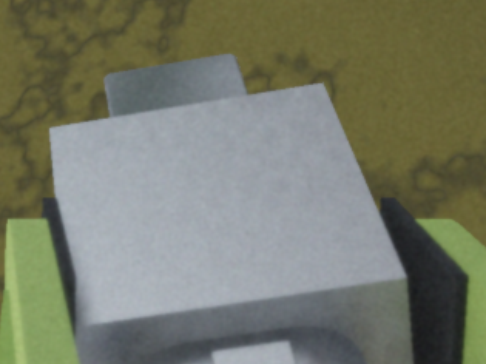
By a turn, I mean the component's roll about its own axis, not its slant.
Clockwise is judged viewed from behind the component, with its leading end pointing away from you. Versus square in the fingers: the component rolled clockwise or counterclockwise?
counterclockwise
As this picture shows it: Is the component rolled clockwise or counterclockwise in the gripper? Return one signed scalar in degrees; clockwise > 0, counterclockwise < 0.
-12
